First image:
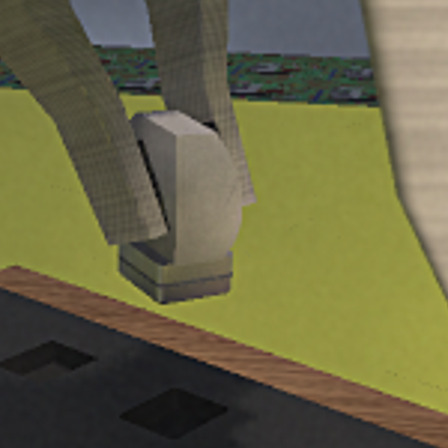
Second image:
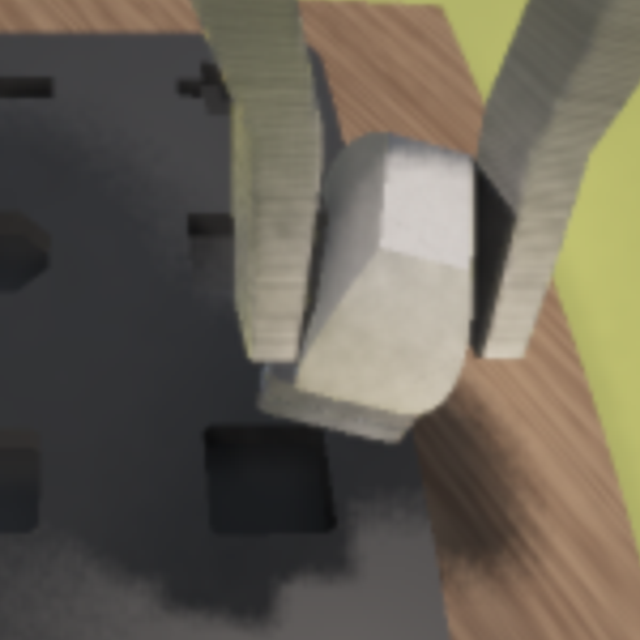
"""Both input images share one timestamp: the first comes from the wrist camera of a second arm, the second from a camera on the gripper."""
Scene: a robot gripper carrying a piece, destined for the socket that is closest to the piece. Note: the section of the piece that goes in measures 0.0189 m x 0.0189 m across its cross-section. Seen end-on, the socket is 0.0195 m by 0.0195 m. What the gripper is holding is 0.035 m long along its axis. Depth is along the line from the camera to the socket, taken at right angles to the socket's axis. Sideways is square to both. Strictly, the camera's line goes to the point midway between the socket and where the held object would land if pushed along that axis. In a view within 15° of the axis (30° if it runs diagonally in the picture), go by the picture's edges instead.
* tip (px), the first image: (174, 283)
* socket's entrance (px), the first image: (174, 412)
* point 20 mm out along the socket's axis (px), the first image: (163, 336)
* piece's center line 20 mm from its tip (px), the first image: (175, 195)
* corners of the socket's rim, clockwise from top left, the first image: (115, 416), (174, 386), (232, 408), (173, 441)
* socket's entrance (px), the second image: (269, 477)
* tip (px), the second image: (336, 366)
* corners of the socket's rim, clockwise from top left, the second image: (202, 424), (322, 423), (338, 532), (210, 535)
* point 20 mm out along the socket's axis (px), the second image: (290, 407)
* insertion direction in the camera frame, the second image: [0.00, 0.63, 0.78]
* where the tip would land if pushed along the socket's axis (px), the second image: (294, 487)
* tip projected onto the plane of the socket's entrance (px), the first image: (191, 408)
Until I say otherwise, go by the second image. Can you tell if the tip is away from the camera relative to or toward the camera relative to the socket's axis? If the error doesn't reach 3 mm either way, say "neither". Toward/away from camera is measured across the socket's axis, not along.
neither
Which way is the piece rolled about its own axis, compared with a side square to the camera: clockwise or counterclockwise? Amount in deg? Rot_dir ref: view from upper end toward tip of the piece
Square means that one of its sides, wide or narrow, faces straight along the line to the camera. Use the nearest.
19 deg counterclockwise
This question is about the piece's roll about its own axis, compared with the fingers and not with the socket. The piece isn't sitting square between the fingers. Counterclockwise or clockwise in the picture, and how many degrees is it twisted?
Clockwise, 14°
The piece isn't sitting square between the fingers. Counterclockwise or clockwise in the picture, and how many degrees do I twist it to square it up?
Counterclockwise, 14°
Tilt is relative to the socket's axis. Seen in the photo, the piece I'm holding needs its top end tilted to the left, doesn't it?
Yes
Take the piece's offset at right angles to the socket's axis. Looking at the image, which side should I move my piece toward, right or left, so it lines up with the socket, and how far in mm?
Left, 4.2 mm
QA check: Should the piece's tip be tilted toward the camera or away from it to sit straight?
The tip should be tilted 5° toward the camera.
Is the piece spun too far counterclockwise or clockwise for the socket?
Clockwise
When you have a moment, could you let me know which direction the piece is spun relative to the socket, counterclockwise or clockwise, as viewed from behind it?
Clockwise
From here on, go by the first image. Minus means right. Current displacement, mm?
-4.1 mm
